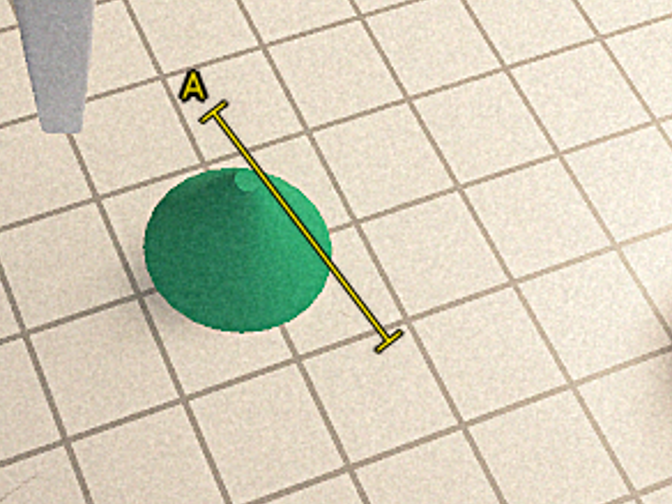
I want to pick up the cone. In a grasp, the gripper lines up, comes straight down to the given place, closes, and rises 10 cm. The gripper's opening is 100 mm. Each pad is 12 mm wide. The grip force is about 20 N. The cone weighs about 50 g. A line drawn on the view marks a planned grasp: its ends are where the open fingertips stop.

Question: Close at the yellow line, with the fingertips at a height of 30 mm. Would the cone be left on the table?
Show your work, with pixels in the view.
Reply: Open fingertips: (213, 112) and (388, 341)
Way in: clear.
The fingers overlap it by 14 mm from their tips.
They meet a corner or a slope.
That's too steep for friction to hold.
Answer: Yes
